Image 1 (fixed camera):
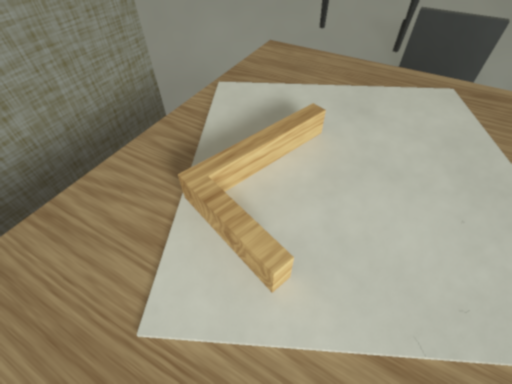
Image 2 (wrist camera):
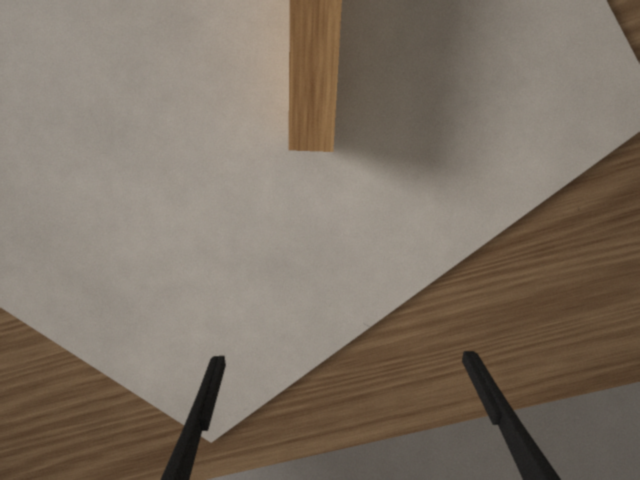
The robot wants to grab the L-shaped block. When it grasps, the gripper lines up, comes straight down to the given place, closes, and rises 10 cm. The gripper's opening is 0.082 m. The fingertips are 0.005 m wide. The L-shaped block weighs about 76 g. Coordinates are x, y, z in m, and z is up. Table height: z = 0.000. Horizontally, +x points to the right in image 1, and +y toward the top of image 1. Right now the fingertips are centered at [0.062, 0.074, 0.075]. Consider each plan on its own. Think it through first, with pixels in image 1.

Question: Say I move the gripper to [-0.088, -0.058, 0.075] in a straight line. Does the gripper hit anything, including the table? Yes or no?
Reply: Path of the gripper's tip: [356, 38] to [188, 112]
Height above the table: 0.075 m to 0.075 m
Nothing is in the way.
Answer: No

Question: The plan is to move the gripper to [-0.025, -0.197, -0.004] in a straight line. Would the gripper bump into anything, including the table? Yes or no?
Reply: Path of the gripper's tip: [356, 38] to [282, 360]
Height above the table: 0.075 m to -0.004 m
After 0.242 m, a finger hits the L-shaped block at [252, 218].
Answer: Yes

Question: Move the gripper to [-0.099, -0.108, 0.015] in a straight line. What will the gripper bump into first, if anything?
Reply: Path of the gripper's tip: [356, 38] to [177, 219]
Height above the table: 0.075 m to 0.015 m
After 0.211 m, a finger hits the L-shaped block at [245, 211].
Answer: The L-shaped block
